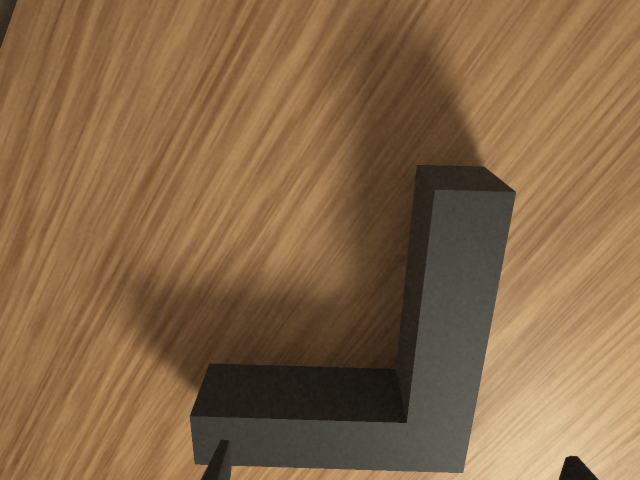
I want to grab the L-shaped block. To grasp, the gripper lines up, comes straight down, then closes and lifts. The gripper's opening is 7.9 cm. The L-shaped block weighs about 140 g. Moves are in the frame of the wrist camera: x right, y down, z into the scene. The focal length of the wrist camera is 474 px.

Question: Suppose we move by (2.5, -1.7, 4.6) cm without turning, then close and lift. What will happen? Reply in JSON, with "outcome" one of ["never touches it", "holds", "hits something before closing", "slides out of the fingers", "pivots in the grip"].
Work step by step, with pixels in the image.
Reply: Open fingertips: (330, 344) and (565, 354)
Their height above the table: 3.7 cm
Way in: clear.
Between the pads: nothing. They close 0.5 cm short of it.
Answer: {"outcome": "never touches it"}

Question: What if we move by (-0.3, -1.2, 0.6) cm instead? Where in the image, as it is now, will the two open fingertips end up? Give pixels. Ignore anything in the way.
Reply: (221, 395) and (535, 409)

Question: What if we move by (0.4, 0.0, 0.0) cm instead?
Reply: (248, 455) and (578, 470)

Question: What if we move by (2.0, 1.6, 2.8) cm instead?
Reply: (316, 466) and (581, 478)

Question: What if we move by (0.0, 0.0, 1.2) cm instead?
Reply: (239, 434) and (537, 448)

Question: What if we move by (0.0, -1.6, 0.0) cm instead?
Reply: (230, 388) and (561, 403)

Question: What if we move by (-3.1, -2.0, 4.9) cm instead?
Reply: (168, 331) and (399, 341)

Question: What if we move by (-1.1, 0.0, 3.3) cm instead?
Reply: (215, 406) and (471, 418)
